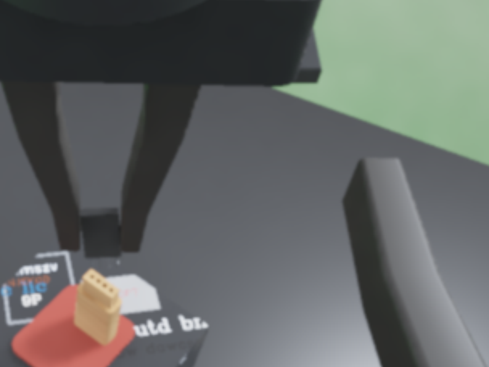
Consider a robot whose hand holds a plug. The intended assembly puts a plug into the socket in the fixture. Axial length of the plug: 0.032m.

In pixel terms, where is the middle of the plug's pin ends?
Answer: (104, 267)
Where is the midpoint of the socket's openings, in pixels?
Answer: (101, 283)
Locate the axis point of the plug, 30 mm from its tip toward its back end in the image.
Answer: (99, 215)
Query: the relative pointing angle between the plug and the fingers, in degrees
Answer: 14°
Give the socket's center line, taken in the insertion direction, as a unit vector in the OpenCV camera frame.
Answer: [-0.10, 0.58, 0.81]
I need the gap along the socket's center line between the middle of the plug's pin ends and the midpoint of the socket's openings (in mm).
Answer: 10.9 mm
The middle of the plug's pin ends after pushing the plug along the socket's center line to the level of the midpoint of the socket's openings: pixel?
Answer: (102, 282)
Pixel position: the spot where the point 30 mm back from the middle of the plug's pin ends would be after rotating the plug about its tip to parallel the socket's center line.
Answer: (111, 223)
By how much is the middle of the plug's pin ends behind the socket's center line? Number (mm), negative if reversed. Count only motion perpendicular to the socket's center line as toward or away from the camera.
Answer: 0.6
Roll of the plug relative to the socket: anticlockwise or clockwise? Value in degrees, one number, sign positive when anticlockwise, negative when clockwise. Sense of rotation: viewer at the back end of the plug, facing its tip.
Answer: 38
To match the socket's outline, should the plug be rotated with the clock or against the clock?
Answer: with
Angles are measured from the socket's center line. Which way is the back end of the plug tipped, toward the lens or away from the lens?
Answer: Away from the lens
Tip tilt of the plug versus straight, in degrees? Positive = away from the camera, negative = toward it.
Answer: -7°
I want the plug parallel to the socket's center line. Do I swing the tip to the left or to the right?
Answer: Left
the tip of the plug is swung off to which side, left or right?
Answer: right
